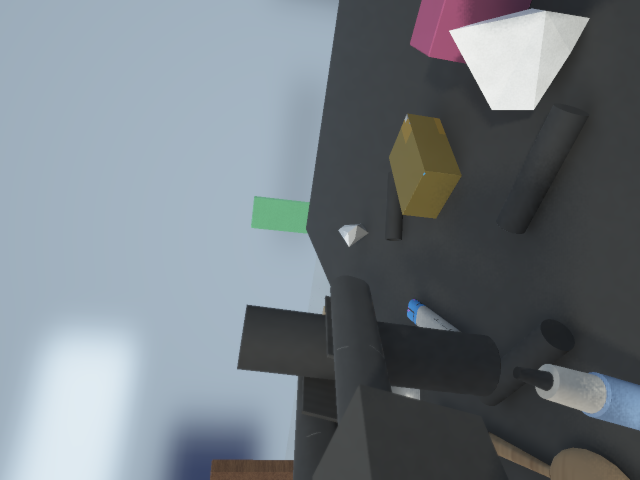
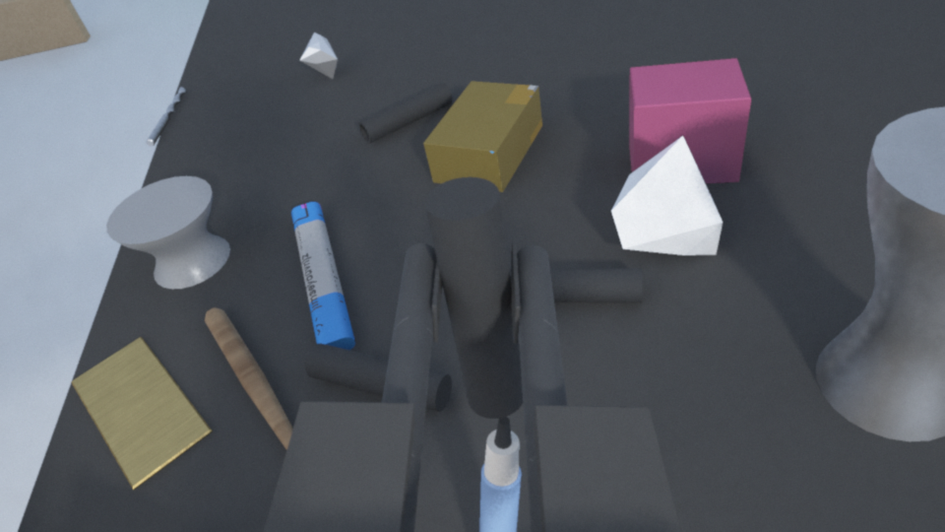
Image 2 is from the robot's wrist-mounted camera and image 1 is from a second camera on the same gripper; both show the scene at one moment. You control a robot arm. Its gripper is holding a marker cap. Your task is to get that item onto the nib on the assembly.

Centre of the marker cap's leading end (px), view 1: [484, 365]
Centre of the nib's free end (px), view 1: [516, 372]
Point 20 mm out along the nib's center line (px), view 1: [438, 350]
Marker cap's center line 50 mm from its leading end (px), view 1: [275, 340]
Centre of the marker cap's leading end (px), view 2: [496, 395]
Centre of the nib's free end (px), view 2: [504, 420]
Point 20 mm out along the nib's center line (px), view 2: [507, 361]
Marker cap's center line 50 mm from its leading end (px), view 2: [467, 230]
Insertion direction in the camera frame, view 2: [-0.01, 0.80, 0.60]
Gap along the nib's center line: 6 mm
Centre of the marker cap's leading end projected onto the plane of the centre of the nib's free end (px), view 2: [495, 413]
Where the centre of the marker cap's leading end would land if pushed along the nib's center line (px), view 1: [508, 372]

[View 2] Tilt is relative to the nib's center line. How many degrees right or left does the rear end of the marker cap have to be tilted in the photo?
8.0° right.

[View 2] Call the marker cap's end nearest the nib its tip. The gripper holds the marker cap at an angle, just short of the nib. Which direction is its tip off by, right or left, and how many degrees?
Right, 8.0 degrees

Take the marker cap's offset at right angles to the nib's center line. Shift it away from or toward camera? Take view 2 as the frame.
Toward

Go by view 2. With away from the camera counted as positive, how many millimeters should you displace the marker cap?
-2 mm

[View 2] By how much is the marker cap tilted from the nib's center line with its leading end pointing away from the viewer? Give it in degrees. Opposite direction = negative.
3.4

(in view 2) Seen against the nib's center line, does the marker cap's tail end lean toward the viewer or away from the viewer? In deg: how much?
Toward, 3.4°

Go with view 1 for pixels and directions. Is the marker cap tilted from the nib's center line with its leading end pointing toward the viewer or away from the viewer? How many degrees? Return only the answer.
Toward, 2.1°
